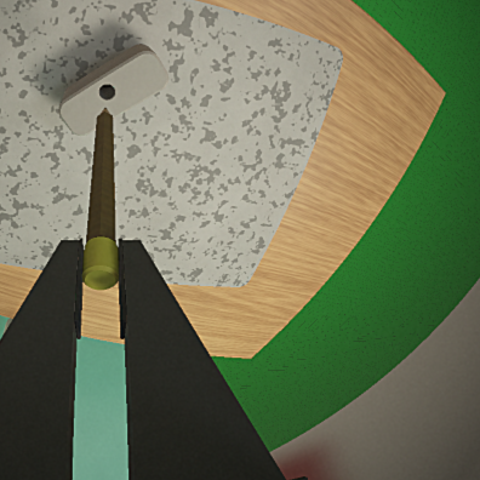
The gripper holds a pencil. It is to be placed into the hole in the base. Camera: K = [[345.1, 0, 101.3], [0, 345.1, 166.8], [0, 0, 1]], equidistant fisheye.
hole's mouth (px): (106, 92)
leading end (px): (105, 108)
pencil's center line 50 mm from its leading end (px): (104, 141)
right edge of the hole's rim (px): (115, 91)
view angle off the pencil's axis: 20.0 degrees
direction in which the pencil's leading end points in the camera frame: [0.02, -0.50, 0.87]
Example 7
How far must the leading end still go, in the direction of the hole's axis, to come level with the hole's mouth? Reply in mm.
Can't tell exactly from this far: about 21 to 48 mm. A closer look would help.
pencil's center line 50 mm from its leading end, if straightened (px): (106, 137)
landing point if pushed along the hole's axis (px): (104, 91)
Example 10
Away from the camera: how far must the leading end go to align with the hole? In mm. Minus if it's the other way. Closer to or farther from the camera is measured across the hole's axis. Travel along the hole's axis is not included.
0.2
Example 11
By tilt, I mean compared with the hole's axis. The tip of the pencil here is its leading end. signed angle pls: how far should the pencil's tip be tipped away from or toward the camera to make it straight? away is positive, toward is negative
+2.0°
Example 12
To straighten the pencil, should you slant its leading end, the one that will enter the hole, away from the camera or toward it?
away
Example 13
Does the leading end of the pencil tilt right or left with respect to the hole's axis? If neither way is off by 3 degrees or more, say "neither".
neither
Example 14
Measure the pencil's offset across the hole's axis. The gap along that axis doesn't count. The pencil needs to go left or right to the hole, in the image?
Right
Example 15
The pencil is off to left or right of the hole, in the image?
Left
